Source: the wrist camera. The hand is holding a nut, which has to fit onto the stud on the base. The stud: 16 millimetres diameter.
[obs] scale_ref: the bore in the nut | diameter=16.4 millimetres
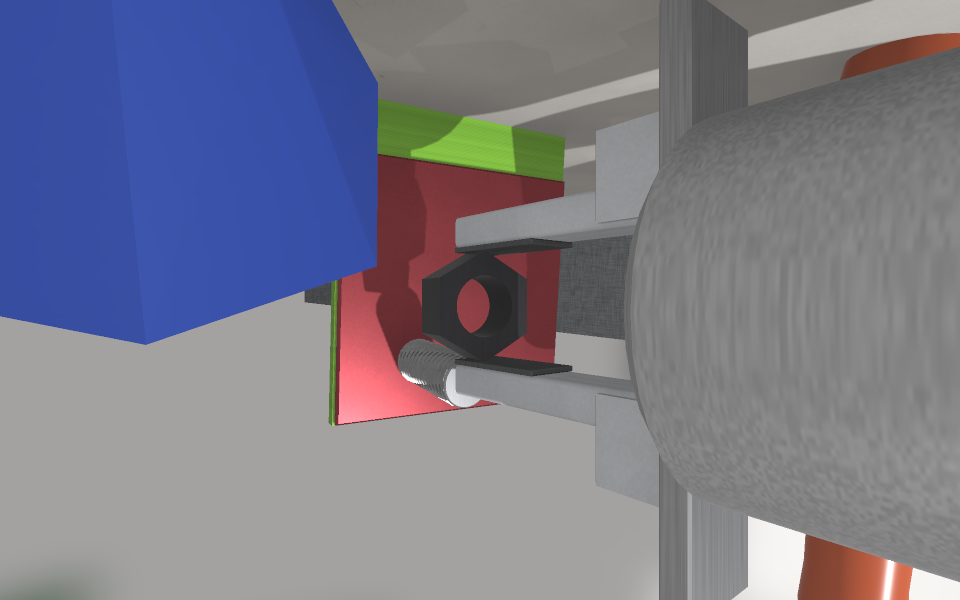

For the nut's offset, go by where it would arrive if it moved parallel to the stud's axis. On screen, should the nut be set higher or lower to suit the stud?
lower

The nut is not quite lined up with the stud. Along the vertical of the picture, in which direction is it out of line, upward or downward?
Upward

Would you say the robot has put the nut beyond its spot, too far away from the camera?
No

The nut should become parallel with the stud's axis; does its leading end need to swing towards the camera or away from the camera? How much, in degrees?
Towards, 6.6 degrees

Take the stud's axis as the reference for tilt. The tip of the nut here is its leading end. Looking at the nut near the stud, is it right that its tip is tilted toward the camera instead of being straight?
No

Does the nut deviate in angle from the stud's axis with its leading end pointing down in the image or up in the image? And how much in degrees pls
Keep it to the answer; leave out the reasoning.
Down, 3.4 degrees

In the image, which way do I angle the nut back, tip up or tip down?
Tip up
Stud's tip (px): (467, 383)
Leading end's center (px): (464, 305)
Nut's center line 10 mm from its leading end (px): (479, 306)
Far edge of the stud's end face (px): (486, 388)
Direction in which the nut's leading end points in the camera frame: [-0.45, 0.00, 0.90]
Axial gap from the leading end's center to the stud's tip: 1.9 mm
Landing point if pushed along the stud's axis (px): (460, 305)
